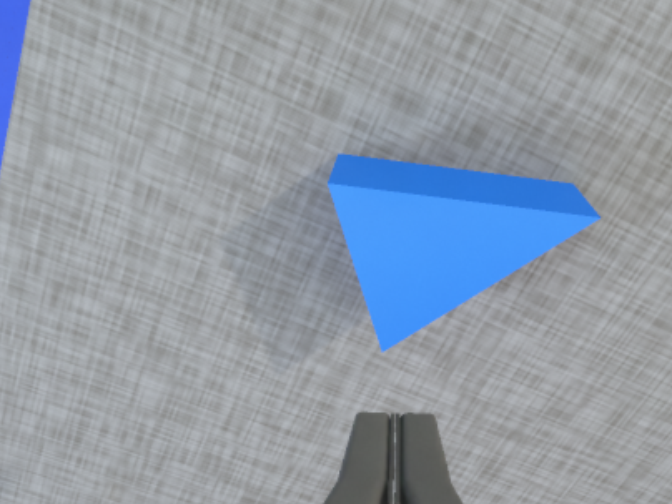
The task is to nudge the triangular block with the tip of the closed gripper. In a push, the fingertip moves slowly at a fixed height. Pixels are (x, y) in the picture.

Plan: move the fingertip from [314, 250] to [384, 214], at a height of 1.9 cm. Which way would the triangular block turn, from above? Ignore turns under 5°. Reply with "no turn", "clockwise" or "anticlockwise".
clockwise
